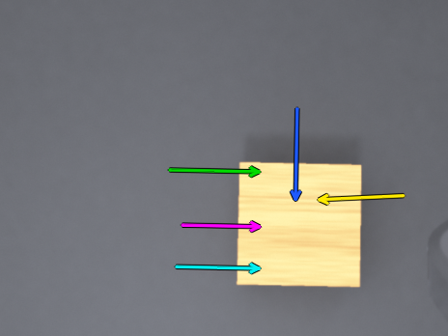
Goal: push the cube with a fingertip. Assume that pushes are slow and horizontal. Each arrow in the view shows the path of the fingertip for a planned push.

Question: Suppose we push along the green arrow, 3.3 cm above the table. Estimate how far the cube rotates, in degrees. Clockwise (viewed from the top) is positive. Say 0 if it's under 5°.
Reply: 21
